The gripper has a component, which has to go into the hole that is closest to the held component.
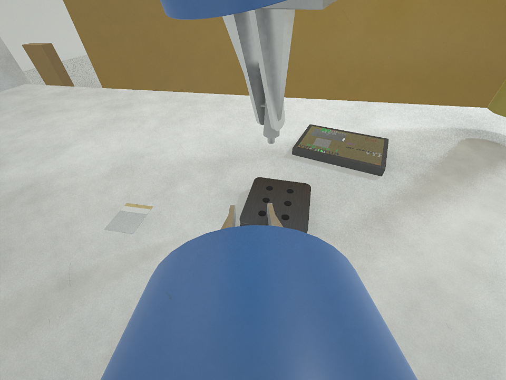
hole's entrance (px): [269, 188]
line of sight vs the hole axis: 49°
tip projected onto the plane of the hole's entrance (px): [269, 188]
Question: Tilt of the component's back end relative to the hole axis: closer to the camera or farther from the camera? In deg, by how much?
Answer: Can't tell exactly from this view: probably between 8° closer and 23° farther. A closer look or another angle would help.
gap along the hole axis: 47.9 mm
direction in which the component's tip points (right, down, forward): [0.02, 0.75, 0.66]
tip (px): [271, 142]
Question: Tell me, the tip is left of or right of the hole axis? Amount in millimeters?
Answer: 0.0 mm
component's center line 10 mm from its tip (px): [271, 130]
